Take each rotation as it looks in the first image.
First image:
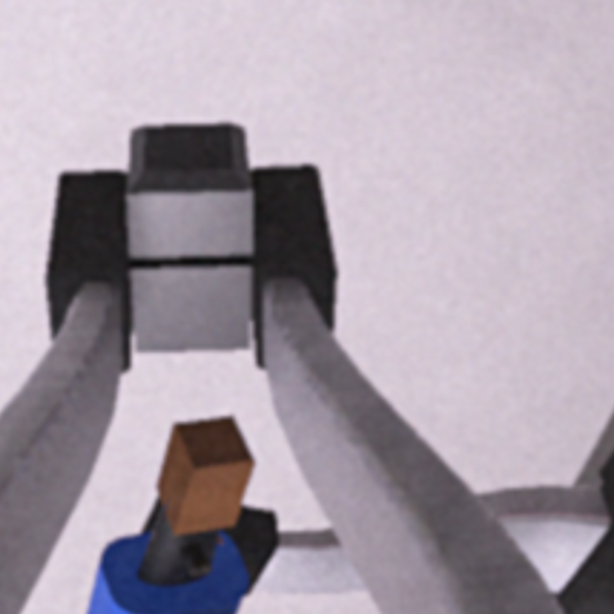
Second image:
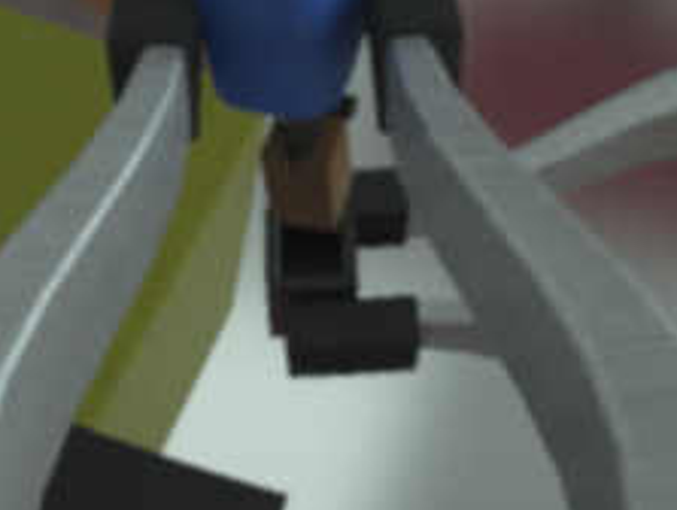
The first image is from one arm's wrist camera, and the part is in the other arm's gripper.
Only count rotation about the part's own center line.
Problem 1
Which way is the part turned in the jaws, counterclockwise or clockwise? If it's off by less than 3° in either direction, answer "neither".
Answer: counterclockwise
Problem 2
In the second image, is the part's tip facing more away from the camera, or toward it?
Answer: away
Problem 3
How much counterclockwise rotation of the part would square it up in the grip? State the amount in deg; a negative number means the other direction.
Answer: -18
